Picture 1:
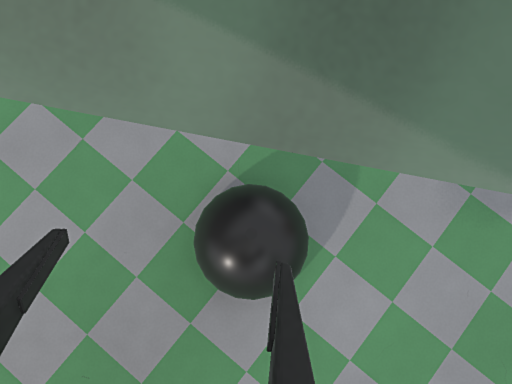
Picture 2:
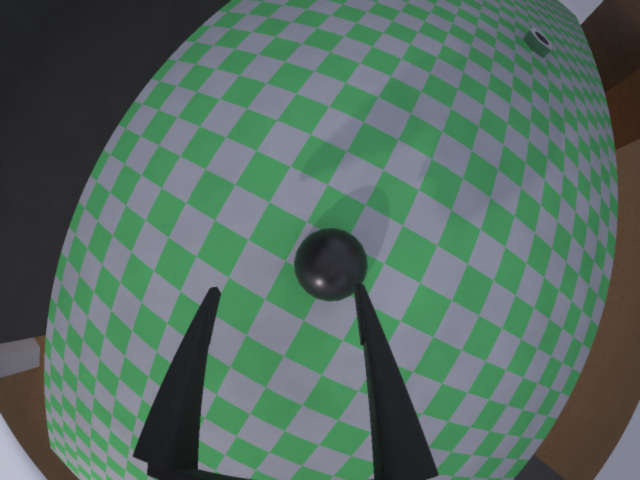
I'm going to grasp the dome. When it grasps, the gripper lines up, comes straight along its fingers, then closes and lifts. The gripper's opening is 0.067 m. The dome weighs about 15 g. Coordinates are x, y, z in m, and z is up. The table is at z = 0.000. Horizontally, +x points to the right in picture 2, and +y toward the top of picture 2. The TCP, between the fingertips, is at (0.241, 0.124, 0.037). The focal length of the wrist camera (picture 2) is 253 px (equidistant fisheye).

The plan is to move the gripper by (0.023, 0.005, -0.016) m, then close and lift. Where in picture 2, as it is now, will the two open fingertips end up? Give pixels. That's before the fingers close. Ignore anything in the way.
(269, 279) and (391, 273)

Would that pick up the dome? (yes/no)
no

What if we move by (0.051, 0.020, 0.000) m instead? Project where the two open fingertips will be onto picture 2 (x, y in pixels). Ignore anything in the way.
(319, 251) and (448, 245)

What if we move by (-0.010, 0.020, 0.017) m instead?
(186, 247) and (334, 242)
